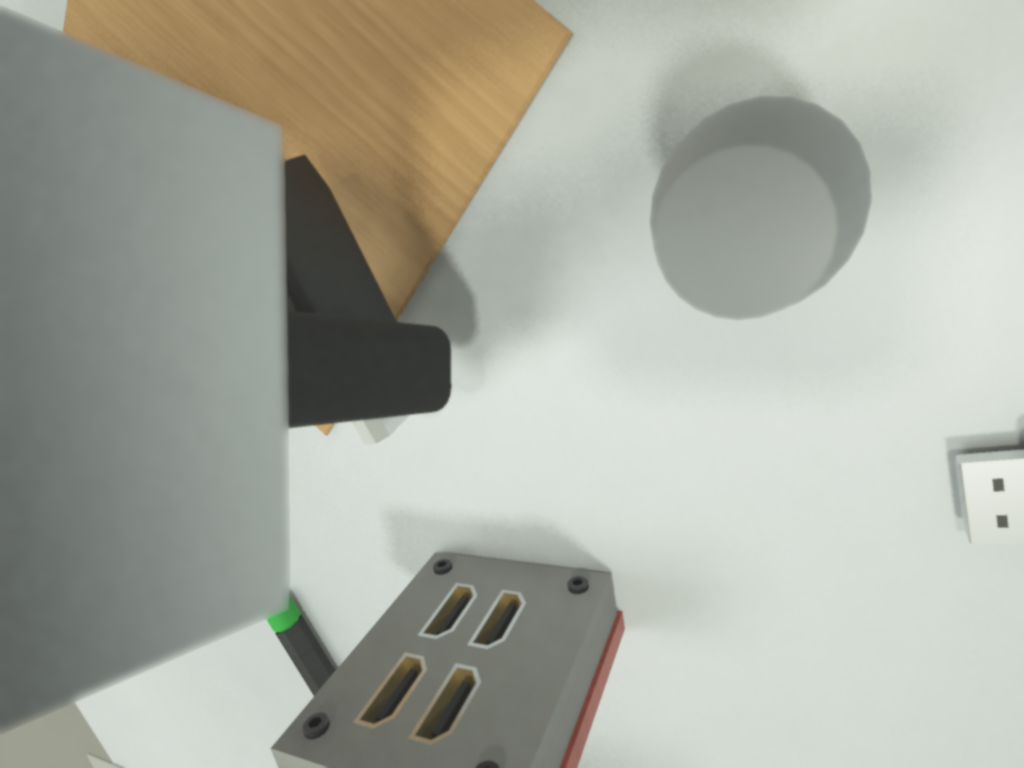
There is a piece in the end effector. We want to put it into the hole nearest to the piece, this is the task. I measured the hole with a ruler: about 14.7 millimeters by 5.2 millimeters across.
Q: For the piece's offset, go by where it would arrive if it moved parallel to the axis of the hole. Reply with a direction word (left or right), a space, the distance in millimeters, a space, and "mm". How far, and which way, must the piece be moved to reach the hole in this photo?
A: right 1.4 mm
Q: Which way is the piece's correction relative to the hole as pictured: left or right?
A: Right
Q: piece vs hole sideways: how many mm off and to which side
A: 1.4 mm, left
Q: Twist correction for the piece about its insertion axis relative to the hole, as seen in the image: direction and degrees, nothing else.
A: counterclockwise 3°
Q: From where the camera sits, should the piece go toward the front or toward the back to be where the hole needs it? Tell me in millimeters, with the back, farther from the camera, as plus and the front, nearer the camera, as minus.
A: +1.7 mm
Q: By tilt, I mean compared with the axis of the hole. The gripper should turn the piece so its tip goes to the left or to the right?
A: So the tip goes to the left.
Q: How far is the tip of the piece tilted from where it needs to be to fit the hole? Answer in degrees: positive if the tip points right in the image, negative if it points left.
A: +13°
